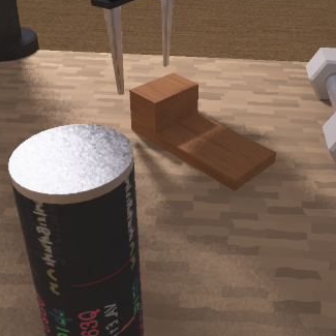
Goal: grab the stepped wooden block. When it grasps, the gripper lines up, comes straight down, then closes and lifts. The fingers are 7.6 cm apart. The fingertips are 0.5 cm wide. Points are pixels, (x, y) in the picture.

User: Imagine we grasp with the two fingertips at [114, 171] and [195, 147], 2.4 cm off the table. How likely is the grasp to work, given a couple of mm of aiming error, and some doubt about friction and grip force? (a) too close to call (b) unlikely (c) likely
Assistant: b
